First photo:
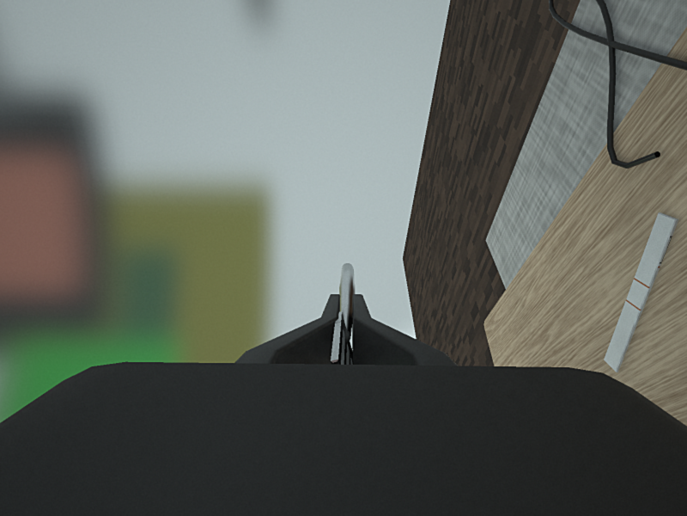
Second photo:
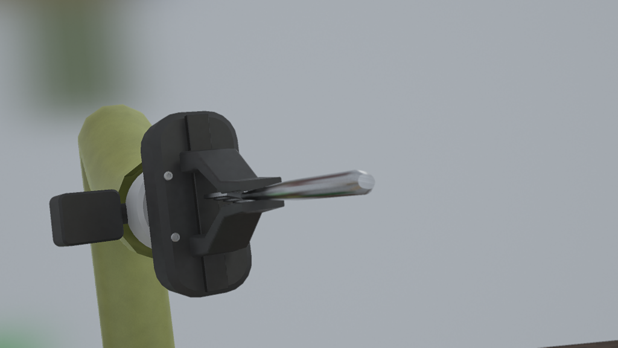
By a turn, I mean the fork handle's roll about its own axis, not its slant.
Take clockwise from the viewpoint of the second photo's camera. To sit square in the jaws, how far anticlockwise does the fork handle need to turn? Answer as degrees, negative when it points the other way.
15
